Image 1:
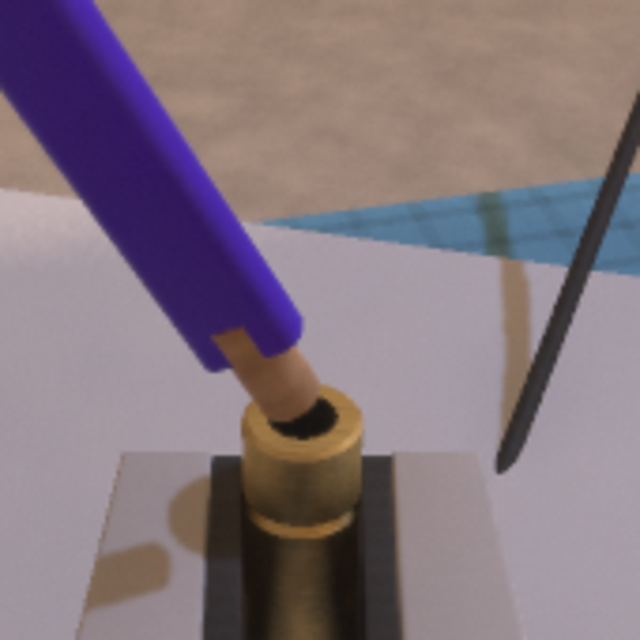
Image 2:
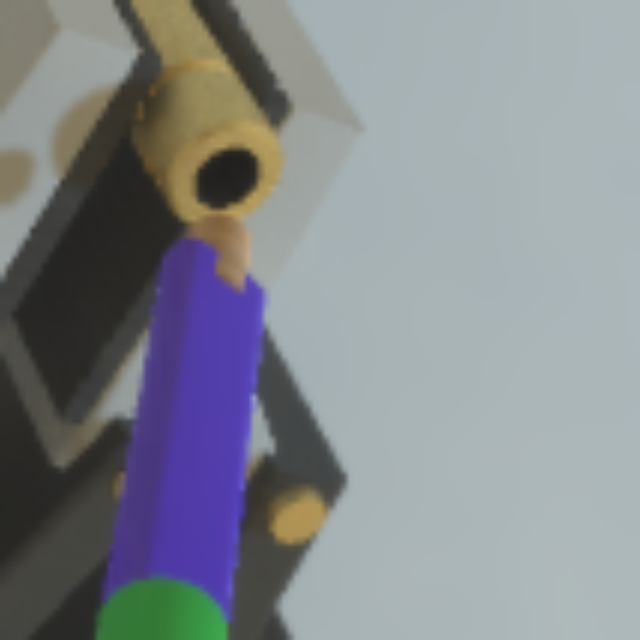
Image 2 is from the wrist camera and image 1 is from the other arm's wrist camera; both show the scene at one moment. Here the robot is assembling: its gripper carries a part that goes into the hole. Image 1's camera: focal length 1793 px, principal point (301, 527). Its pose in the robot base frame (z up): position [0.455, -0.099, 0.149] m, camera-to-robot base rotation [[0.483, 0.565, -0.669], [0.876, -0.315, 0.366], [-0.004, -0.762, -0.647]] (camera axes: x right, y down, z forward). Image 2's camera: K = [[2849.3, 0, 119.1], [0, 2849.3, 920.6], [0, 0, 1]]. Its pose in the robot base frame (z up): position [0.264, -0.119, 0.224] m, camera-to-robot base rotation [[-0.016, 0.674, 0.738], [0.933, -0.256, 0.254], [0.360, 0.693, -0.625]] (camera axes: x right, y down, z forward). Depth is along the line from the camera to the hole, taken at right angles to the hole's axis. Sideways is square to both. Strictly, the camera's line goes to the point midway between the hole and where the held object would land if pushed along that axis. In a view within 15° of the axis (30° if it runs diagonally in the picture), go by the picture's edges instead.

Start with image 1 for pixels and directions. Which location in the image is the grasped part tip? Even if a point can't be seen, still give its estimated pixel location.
(291, 397)
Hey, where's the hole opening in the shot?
(302, 416)
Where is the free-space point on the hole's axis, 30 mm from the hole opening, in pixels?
(305, 6)
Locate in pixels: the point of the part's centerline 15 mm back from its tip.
(177, 234)
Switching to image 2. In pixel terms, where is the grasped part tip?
(219, 242)
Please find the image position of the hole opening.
(227, 178)
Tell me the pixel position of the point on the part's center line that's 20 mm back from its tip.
(196, 399)
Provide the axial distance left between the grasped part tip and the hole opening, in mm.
3.8 mm
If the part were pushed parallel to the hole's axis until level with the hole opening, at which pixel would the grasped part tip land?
(198, 208)
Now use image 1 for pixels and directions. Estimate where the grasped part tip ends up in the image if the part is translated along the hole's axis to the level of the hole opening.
(291, 441)
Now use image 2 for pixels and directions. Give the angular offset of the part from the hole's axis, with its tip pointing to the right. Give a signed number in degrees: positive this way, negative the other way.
17.2
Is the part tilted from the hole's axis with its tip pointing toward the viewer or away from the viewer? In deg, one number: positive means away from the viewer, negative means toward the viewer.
21.6
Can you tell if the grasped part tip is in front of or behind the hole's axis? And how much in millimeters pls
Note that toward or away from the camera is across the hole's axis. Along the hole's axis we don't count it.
behind, 0.8 mm
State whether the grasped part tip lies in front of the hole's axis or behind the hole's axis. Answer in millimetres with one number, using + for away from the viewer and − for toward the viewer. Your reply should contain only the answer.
0.8
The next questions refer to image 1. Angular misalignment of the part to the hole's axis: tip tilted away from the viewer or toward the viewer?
away
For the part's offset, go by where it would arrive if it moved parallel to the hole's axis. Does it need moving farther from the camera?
Yes.
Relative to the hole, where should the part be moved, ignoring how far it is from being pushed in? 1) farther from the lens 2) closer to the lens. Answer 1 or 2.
1
